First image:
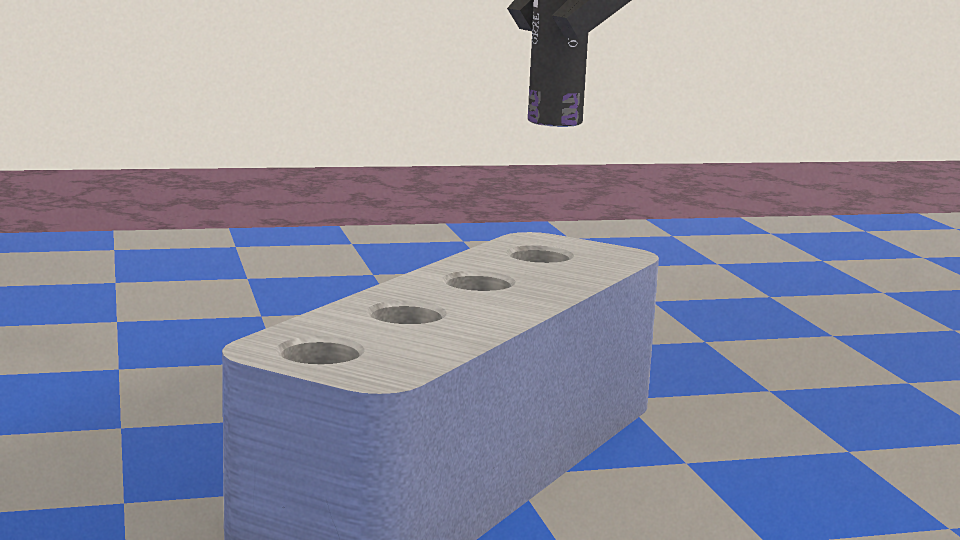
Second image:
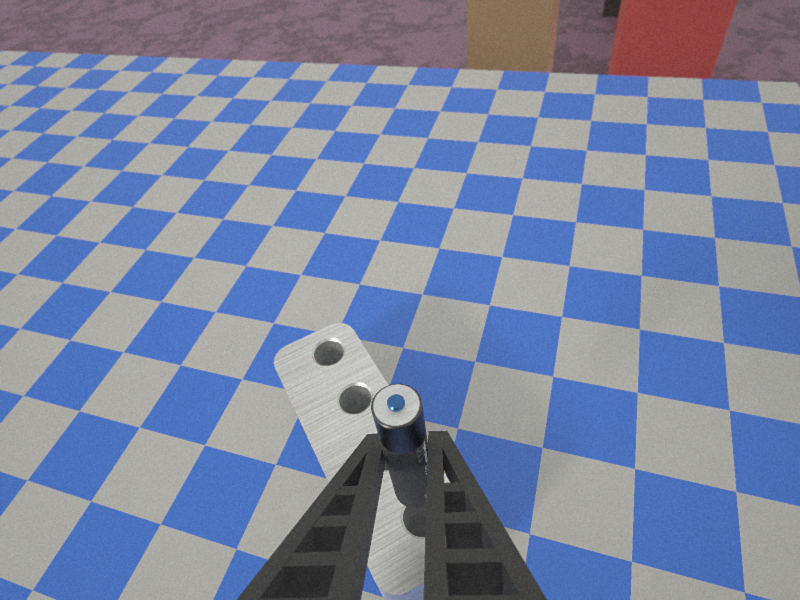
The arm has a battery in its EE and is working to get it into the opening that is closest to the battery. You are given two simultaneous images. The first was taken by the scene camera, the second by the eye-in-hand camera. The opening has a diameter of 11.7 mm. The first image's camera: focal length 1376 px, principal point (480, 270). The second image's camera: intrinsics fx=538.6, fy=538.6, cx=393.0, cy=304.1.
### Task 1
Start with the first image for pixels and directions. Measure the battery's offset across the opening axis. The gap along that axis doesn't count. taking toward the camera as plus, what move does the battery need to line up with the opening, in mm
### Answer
+0.8 mm
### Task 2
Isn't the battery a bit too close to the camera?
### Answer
No
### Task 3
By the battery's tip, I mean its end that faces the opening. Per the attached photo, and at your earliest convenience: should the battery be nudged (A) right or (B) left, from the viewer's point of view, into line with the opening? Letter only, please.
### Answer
B
